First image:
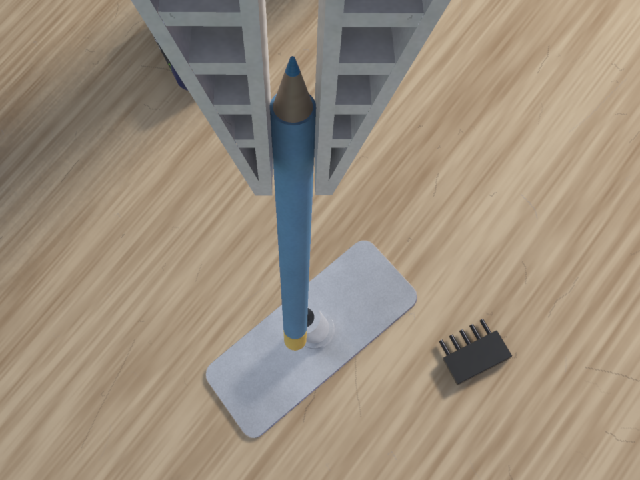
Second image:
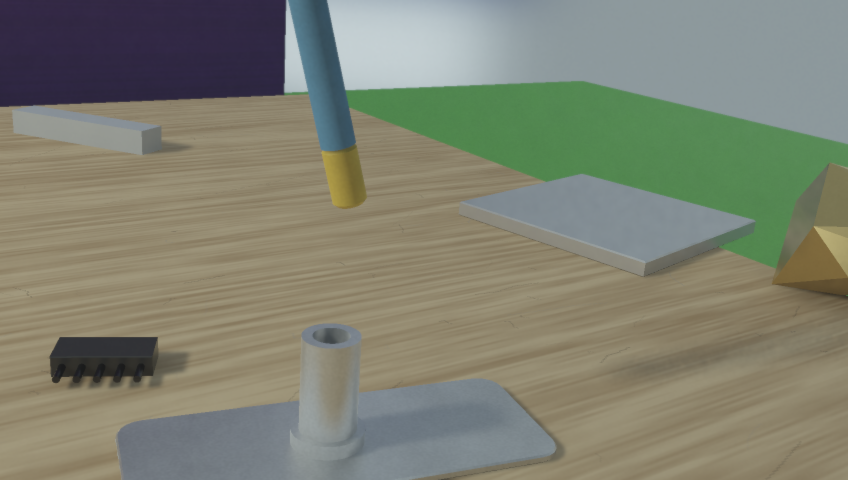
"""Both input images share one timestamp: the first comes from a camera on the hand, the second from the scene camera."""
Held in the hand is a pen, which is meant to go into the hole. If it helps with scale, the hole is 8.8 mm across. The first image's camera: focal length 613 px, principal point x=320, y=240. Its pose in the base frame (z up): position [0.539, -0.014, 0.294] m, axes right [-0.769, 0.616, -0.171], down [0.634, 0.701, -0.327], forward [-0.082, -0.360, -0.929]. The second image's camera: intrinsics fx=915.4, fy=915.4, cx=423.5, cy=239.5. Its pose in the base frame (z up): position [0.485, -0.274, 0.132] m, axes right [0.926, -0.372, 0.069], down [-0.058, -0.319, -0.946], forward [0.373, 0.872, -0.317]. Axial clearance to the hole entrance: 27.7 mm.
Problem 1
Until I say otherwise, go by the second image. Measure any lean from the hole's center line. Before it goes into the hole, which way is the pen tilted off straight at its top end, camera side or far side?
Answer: Camera side
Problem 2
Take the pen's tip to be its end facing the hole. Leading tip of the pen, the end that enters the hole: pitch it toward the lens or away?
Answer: Toward the lens
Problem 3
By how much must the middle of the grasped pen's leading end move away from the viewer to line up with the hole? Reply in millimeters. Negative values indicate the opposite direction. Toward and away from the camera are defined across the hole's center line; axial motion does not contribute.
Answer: -15
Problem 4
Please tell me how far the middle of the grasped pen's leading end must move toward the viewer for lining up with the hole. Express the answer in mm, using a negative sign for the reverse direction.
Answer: 15
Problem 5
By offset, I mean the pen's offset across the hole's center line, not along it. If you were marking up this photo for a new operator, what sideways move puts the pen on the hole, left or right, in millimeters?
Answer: Left, 3 mm
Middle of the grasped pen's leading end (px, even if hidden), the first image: x=295, y=340
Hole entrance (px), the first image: x=304, y=317
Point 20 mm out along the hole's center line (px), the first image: x=294, y=306
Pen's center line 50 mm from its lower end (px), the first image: x=294, y=288
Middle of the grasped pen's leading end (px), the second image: x=350, y=203
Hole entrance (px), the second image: x=331, y=335
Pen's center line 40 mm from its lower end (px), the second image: x=315, y=35
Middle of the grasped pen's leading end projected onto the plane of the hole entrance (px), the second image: x=345, y=311
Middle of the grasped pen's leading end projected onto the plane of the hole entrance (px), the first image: x=309, y=352
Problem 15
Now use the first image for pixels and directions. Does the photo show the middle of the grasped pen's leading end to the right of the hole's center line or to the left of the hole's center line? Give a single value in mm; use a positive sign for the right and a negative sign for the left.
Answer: 2
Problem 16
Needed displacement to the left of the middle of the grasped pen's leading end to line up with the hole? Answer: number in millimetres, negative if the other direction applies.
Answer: 2
